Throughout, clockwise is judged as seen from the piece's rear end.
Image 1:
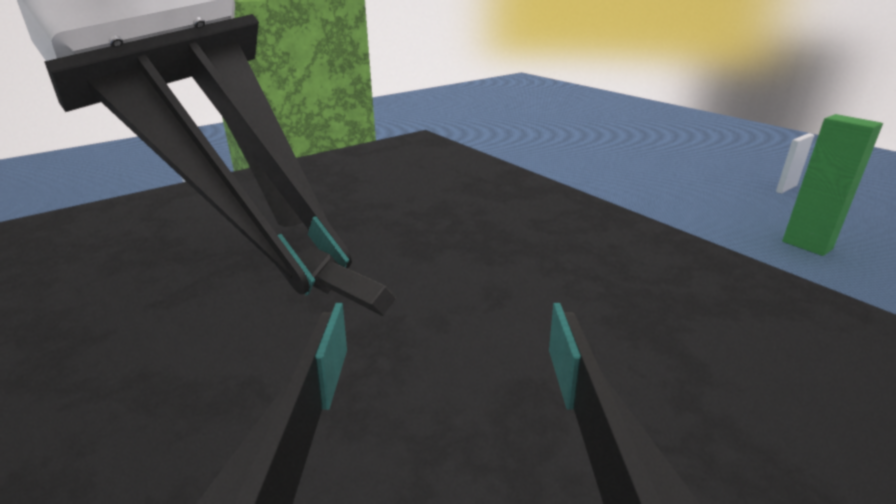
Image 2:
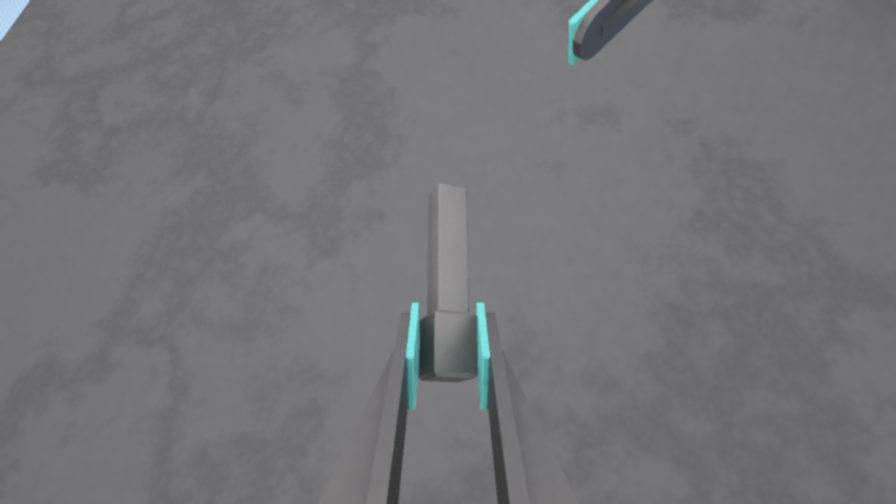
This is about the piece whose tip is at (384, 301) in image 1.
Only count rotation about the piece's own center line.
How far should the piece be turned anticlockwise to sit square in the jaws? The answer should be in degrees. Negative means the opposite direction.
+23
